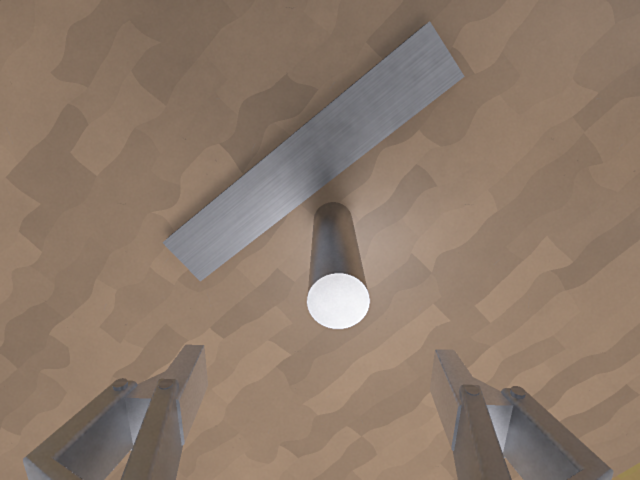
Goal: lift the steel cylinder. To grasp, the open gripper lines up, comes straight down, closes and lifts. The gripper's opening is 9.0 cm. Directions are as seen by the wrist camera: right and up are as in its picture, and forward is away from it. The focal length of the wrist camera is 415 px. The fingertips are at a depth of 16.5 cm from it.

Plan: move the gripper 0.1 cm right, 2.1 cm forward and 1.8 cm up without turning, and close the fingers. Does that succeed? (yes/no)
yes

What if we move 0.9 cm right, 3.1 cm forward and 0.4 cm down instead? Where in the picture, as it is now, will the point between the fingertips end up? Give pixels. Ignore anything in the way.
(337, 355)

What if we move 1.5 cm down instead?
(319, 404)

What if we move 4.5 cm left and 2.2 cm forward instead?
(220, 352)

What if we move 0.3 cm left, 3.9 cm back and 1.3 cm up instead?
(309, 364)

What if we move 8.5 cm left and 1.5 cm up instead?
(106, 329)

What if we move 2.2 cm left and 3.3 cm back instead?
(249, 400)

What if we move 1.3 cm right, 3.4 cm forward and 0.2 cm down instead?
(345, 351)

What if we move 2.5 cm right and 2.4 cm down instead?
(381, 428)
